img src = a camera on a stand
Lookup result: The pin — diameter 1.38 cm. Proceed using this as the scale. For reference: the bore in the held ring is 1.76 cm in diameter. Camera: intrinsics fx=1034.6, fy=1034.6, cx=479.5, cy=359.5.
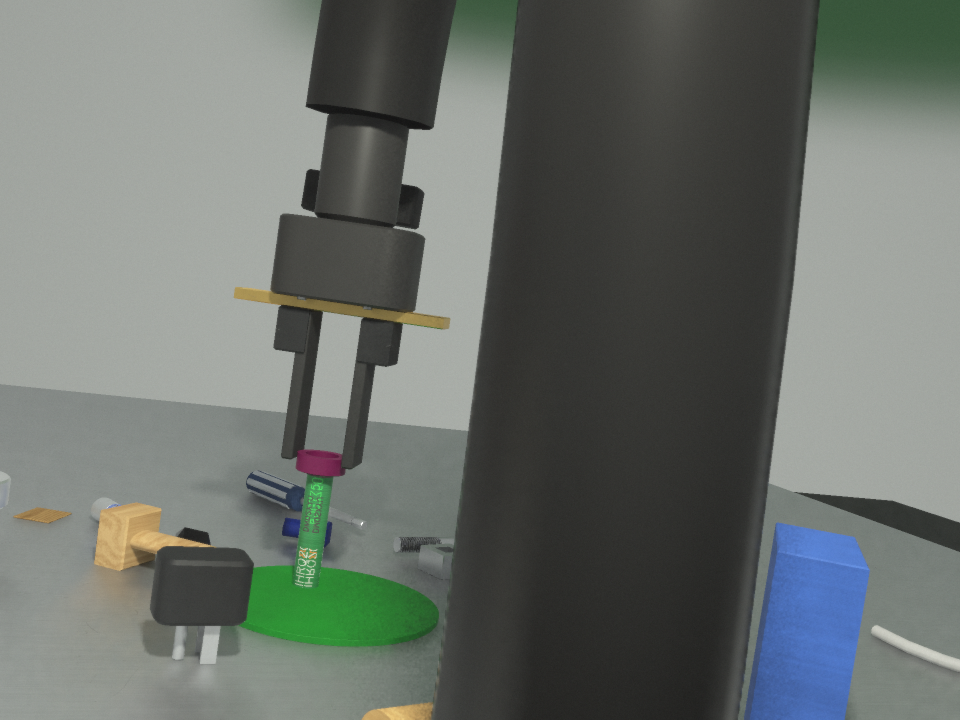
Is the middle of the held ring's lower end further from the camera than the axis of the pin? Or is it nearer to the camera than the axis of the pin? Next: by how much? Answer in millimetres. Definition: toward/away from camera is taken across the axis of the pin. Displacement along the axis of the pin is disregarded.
Can't tell exactly from this view: probably between 2.0 mm nearer and 10.0 mm further. I'd look again from closer, or from another side.
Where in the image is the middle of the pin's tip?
(320, 475)
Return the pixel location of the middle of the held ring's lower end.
(320, 471)
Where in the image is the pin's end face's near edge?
(320, 477)
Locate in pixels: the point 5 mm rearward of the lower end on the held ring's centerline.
(321, 461)
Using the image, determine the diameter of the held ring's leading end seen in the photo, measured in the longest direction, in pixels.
50
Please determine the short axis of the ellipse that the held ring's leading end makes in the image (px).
9
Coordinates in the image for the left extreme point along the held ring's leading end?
(295, 468)
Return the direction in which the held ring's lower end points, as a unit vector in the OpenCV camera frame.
[-0.14, 0.99, 0.06]
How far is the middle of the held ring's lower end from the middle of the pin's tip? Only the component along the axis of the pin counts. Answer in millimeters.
2.0 mm
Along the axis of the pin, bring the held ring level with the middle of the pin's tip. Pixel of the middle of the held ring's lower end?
(319, 474)
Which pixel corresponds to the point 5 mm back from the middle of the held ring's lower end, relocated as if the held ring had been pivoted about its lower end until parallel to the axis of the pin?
(321, 461)
